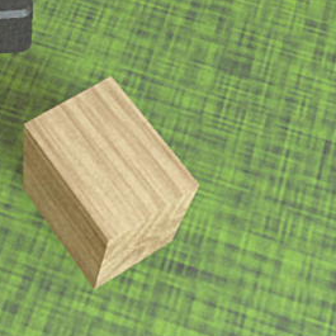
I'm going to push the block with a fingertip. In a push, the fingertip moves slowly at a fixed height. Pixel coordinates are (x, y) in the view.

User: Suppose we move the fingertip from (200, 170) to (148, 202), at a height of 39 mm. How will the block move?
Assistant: It slides, and turns clockwise by about 20° (seen from above).
